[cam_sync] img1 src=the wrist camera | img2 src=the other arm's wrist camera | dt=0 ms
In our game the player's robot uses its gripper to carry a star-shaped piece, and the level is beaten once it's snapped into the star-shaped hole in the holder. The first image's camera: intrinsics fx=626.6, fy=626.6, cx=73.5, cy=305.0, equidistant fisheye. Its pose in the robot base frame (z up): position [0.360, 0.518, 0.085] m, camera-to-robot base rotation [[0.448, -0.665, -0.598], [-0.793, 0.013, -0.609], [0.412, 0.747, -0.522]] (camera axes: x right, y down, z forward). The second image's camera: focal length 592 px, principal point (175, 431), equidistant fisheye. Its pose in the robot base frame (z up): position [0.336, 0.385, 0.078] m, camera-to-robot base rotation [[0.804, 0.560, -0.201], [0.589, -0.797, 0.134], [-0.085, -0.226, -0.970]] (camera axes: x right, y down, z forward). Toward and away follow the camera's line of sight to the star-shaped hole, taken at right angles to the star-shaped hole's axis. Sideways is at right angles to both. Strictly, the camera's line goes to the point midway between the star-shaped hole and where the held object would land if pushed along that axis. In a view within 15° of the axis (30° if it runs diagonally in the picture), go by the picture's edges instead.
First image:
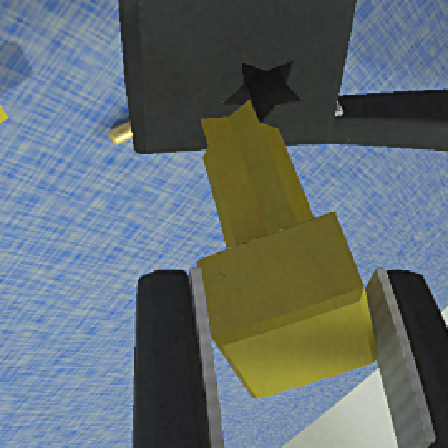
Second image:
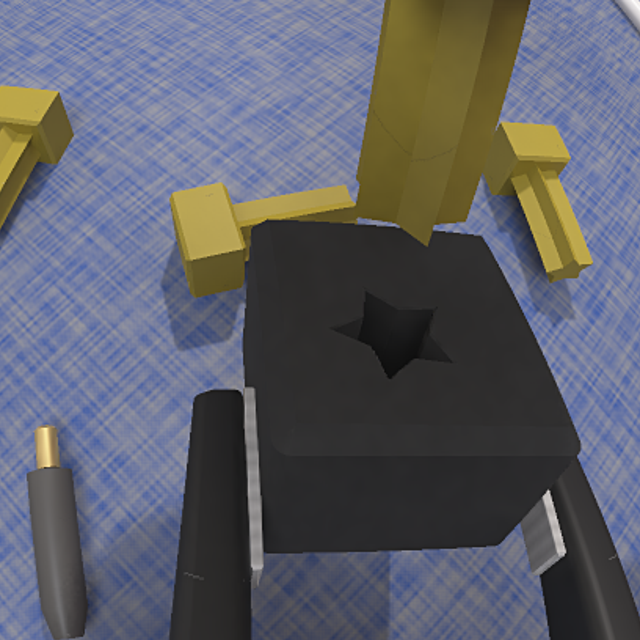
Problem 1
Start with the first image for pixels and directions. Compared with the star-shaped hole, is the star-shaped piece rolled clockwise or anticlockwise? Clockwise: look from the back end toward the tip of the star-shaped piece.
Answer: Anticlockwise
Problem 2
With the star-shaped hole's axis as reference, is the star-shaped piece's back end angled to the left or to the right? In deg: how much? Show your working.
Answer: Tip at (236, 134)
30 mm back along its center line: (279, 267)
If it were straight, that would be at (274, 267)
The difference has a component of 4.6 px to the right
At about 6.82 px/mm, that's 4.6 / 6.82 = 0.7 mm
Its back end leans asin(0.7 / 30) = 1° that way, so its tip points to the left
Final answer: 1° right
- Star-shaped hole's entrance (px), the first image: (264, 91)
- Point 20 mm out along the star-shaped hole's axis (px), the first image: (291, 159)
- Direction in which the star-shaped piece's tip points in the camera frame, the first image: [-0.04, -0.81, 0.58]
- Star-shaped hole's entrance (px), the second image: (396, 331)
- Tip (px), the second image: (405, 207)
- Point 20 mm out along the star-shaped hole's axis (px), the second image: (438, 192)
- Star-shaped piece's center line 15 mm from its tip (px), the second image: (432, 95)
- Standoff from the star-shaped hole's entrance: 12.8 mm
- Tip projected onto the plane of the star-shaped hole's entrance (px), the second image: (383, 287)
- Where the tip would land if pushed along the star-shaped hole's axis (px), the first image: (222, 91)
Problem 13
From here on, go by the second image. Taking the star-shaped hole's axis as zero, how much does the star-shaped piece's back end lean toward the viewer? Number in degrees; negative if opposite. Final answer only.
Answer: 1
